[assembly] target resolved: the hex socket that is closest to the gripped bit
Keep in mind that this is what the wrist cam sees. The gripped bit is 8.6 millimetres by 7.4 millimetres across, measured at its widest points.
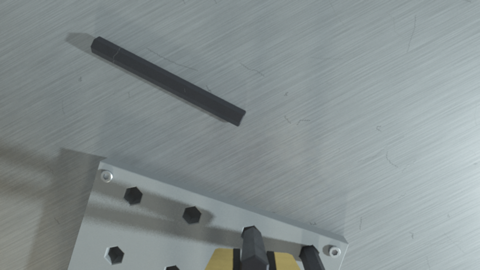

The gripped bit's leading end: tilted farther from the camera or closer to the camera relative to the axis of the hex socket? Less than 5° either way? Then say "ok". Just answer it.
Farther
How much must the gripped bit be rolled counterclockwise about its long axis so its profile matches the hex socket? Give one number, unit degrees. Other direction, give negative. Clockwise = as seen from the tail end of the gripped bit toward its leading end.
-14
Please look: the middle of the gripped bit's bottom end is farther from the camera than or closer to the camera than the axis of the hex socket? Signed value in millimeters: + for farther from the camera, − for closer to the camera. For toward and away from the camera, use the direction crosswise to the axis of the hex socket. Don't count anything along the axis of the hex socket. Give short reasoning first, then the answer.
Leading end at [252, 236], hex socket at [250, 234]
Gap along the axis ≈ 11.0 mm
Pushed straight in, it lands at [252, 228]
Its miss has a component of 6.2 px closer to the camera
Scale that way ≈ 2.06 px/mm
Offset = 6.2 / 2.06 = 3.0 mm
So: -3.0
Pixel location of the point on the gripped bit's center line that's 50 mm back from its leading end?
[253, 254]
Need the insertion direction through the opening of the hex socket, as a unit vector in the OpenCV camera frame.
[0.02, -0.09, 1.00]
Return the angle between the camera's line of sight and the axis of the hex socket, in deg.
19°
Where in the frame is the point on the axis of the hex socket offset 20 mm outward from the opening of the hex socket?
[250, 250]
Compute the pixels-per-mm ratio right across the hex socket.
2.1
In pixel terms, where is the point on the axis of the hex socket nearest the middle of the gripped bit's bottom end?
[250, 243]
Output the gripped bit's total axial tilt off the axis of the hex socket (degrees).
13°
